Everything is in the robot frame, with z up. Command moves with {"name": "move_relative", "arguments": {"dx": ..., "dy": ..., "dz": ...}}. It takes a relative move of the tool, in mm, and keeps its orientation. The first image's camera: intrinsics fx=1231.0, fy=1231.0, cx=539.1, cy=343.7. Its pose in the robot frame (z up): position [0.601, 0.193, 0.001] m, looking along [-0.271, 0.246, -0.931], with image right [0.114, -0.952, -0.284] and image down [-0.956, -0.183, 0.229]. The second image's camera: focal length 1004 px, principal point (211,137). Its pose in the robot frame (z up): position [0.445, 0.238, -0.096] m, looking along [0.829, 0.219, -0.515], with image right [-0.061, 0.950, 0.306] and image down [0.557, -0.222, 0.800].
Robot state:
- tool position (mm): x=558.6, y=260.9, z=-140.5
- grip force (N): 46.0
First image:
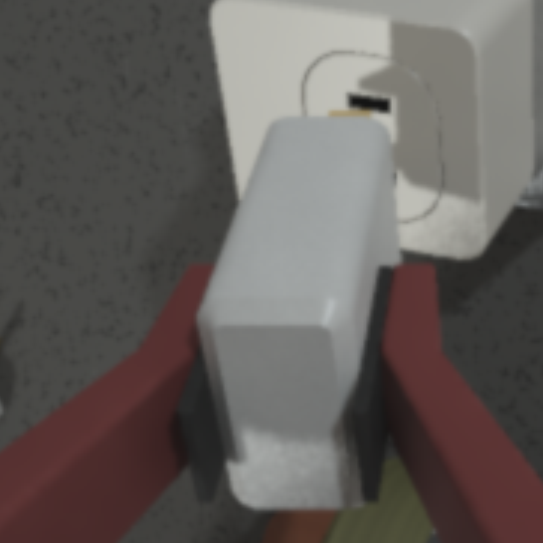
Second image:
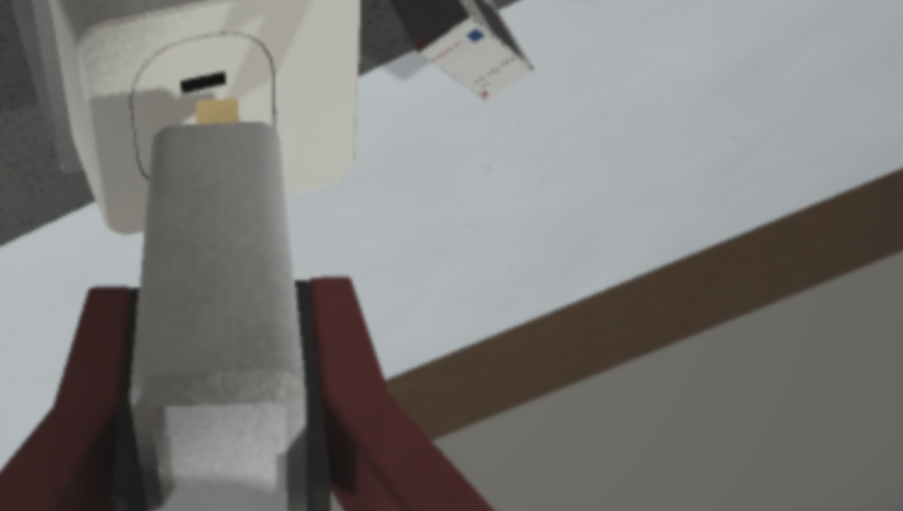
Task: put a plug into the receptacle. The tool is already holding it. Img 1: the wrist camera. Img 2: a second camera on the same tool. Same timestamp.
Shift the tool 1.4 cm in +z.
{"name": "move_relative", "arguments": {"dx": 0.0, "dy": 0.0, "dz": 14.0}}
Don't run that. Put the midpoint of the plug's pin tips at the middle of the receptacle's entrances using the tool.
{"name": "move_relative", "arguments": {"dx": 1.4, "dy": -0.6, "dz": -5.2}}
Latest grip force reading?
46.0 N
